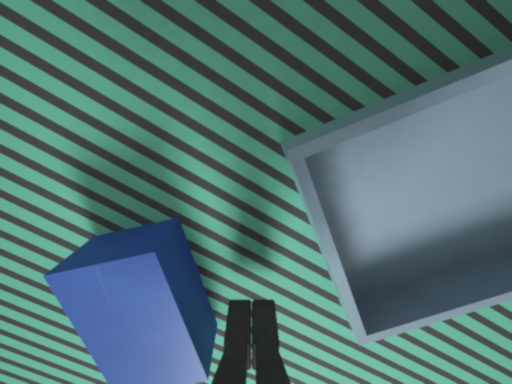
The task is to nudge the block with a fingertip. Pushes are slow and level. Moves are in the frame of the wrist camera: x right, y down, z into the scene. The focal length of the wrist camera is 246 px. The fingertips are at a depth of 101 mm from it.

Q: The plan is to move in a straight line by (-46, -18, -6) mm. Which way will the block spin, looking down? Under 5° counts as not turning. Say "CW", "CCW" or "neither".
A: CCW
